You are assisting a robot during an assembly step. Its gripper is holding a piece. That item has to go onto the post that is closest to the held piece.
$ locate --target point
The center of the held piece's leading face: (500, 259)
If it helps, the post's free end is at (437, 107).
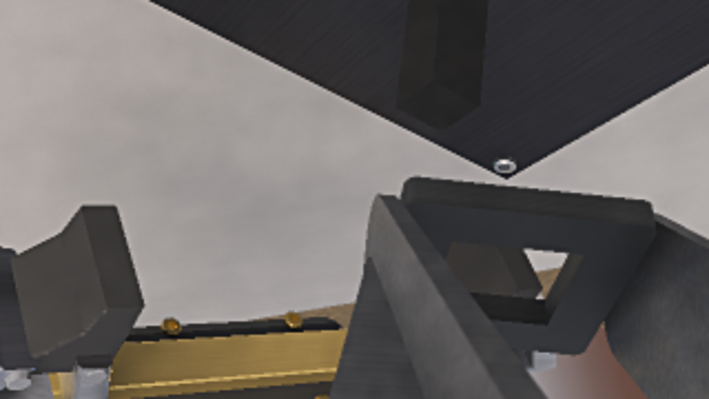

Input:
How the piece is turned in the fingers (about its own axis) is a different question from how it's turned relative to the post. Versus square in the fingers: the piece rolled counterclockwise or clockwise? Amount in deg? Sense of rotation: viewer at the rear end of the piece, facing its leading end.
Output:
1° clockwise

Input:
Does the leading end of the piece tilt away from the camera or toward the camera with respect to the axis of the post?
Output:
Away

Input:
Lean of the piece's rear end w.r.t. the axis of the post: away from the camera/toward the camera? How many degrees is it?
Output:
7° toward

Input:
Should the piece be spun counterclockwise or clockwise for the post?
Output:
Clockwise
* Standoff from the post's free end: 24.9 mm

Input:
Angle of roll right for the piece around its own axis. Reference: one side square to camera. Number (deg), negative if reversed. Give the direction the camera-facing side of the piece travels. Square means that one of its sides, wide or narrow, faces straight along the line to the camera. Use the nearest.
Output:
16
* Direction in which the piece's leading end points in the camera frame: [0.08, -0.81, 0.58]

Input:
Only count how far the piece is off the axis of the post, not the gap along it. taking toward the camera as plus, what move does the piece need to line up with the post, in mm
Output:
+3.3 mm
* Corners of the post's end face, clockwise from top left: (395, 108), (432, 80), (480, 106), (441, 131)

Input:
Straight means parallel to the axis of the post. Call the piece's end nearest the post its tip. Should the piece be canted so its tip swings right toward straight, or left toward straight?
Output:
Right

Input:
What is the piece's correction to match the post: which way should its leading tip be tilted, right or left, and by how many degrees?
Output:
Right, 5 degrees
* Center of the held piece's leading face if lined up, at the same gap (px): (423, 242)
